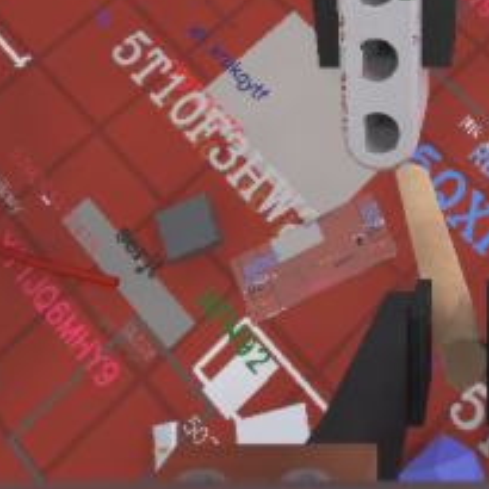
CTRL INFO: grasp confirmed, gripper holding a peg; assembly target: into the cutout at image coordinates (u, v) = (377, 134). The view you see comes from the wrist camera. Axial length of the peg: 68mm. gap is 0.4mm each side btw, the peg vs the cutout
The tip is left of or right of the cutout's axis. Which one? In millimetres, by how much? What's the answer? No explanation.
right, 9.9 mm

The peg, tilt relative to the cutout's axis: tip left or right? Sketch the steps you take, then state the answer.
Tip at (410, 182)
50 mm back along its center line: (442, 299)
If it were straight, that would be at (383, 300)
The difference has a component of 56.2 px right
At about 6.04 px/mm, that's 56.2 / 6.04 = 9.3 mm
Its back end leans asin(9.3 / 50) = 11° that way, so its tip points left
Final answer: left

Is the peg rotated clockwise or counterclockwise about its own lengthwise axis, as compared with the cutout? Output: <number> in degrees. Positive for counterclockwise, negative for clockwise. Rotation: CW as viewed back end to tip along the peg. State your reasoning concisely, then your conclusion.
Across its tip, its midline runs from (395, 186) to (425, 177)
Matched to the cutout, that would run from (394, 183) to (425, 180)
So it's rolled about 14° counterclockwise
Final answer: 14

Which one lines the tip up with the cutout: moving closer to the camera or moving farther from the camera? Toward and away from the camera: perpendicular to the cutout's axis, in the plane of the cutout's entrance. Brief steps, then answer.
Tip at (410, 182), cutout at (377, 134)
Gap along the axis ≈ 1.4 mm
Pushed straight in, it lands at (410, 179)
Its miss has a component of 34.5 px farther from the camera
Scale that way ≈ 4.26 px/mm
Offset = 34.5 / 4.26 = 8.1 mm
Final answer: closer

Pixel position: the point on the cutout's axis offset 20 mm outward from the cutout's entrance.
(364, 168)
